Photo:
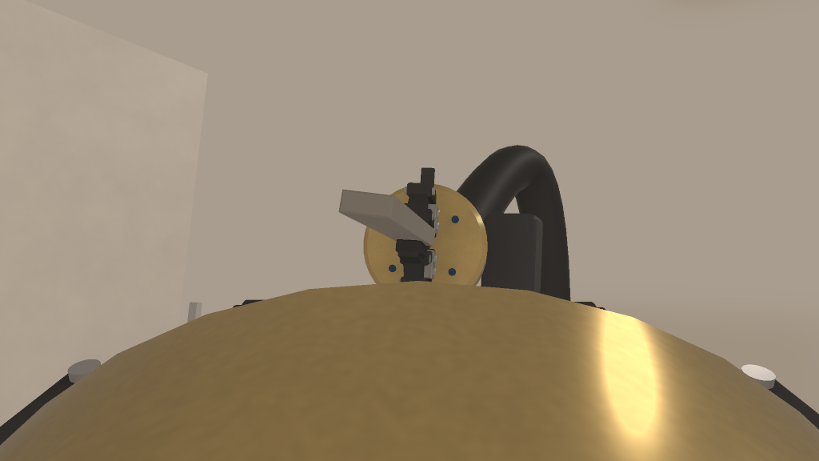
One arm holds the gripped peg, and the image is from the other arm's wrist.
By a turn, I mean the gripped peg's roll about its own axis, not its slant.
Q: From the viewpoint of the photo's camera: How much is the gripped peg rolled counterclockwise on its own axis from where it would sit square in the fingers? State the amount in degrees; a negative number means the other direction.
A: -5
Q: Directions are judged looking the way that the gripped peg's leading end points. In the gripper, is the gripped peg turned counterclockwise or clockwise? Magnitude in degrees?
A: 5 degrees counterclockwise
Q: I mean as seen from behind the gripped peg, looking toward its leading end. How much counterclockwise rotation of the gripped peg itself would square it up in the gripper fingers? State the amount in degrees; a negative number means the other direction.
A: -5
